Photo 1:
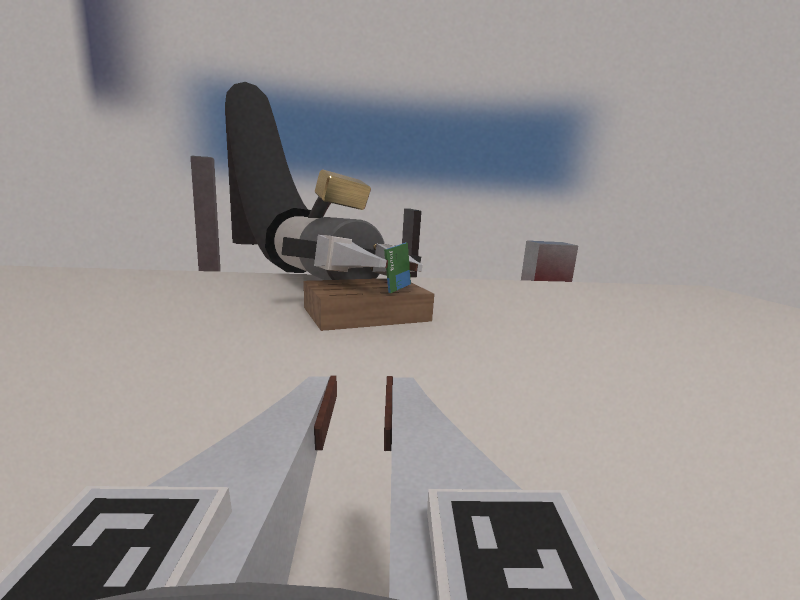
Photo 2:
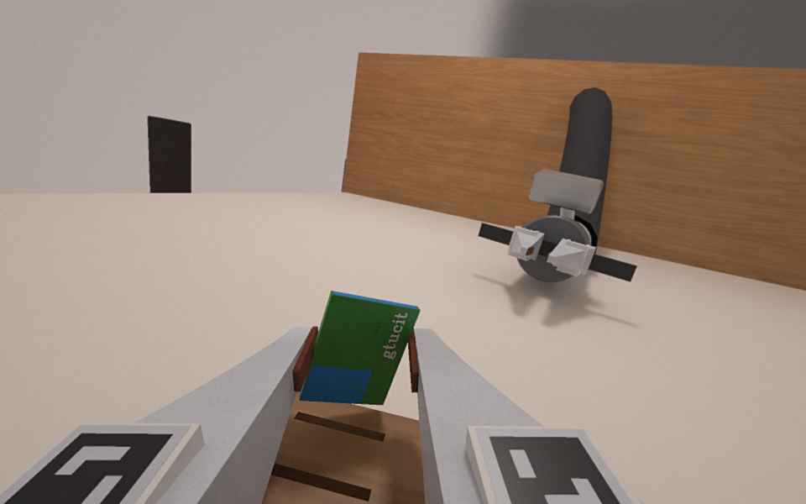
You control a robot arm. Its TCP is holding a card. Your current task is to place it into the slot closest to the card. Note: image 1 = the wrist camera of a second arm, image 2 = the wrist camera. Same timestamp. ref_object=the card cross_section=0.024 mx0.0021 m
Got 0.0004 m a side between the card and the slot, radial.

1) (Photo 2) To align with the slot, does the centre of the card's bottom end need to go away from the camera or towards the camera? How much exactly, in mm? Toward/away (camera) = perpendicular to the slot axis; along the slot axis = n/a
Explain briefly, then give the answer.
Photo 2: lower end at (342, 400), slot at (339, 426)
Photo 1: lower end at (400, 288), slot at (395, 292)
Let g be the gap along the axis, d the offset away from photo 2's camera, and s the offset to the right in photo 2
s ≈ -0.2 mm
In photo 2 it looks 6.3 mm out along the axis: 0.74 g + 0.68 d = 6.3
In photo 1 it looks 3.1 mm out along the axis: 0.97 g - 0.19 d - 0.14 s = 3.1
Solving: g = 4.1 mm, d = 4.8 mm
Final answer: towards, 4.8 mm
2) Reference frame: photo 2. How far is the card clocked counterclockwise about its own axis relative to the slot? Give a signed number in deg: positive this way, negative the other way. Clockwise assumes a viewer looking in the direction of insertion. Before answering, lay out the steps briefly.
Across its lower end, its midline runs from (298, 398) to (382, 403)
Matched to the slot, that would run from (302, 384) to (382, 417)
So it's rolled about 26° counterclockwise
Final answer: 26
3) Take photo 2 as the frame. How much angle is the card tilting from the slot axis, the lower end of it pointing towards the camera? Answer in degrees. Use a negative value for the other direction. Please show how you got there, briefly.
If it were straight, the card would be seen about 51° from end-on
It's seen about 50° from end-on
Its top leans 51 - 50 = 1° towards the camera, so its lower end points away from the camera
Final answer: -1
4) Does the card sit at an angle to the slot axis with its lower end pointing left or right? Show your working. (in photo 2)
Lower end at (342, 400)
30 mm back along its center line: (375, 307)
If it were straight, that would be at (356, 302)
The difference has a component of 19.5 px right
At about 3.93 px/mm, that's 19.5 / 3.93 = 5.0 mm
Its top leans asin(5.0 / 30) = 10° that way, so its lower end points left
Final answer: left
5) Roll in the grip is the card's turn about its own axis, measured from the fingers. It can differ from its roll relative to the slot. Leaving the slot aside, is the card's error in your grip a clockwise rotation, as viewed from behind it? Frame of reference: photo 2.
No
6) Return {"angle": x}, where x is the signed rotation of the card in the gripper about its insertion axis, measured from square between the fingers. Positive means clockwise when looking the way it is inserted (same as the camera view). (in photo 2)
{"angle": -17}
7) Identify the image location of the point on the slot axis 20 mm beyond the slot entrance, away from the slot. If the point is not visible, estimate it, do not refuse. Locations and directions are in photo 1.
(397, 266)
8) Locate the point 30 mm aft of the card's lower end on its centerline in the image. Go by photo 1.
(396, 248)
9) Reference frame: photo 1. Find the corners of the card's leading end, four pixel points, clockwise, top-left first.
(388, 293), (408, 283), (411, 284), (390, 293)
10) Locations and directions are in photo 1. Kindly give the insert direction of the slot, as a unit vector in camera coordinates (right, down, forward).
[-0.06, 0.97, 0.25]
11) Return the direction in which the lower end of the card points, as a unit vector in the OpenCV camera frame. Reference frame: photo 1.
[0.09, 0.94, 0.33]
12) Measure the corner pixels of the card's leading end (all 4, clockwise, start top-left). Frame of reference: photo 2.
(298, 395), (381, 400), (382, 405), (299, 401)
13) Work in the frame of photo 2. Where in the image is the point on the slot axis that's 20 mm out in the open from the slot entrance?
(348, 361)
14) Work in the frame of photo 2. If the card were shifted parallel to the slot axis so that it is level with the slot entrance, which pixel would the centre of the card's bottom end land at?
(340, 413)
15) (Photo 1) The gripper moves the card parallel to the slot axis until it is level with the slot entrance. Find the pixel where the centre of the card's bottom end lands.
(399, 293)
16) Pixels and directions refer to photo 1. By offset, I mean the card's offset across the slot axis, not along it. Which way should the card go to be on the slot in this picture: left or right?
left
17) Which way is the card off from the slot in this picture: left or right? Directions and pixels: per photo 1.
right
